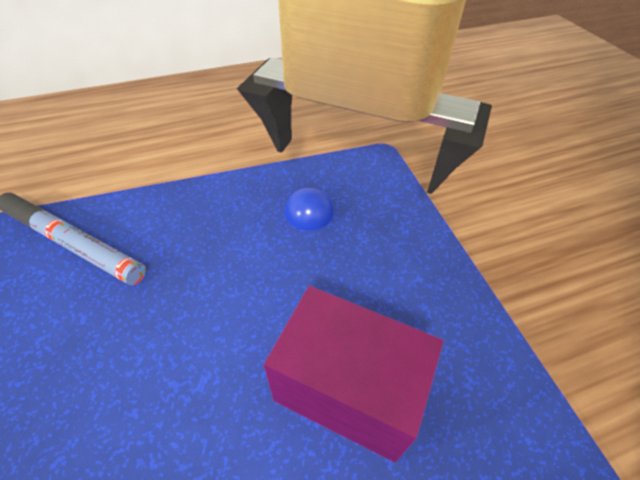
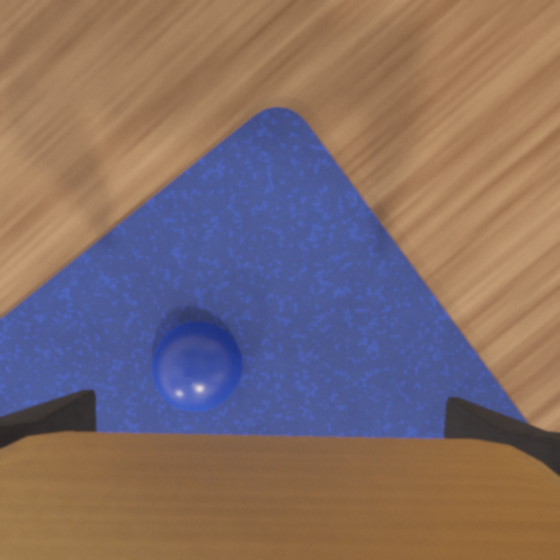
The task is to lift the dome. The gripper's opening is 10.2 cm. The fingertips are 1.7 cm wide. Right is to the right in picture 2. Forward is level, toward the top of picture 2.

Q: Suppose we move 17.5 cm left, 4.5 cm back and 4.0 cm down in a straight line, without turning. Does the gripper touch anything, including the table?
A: No
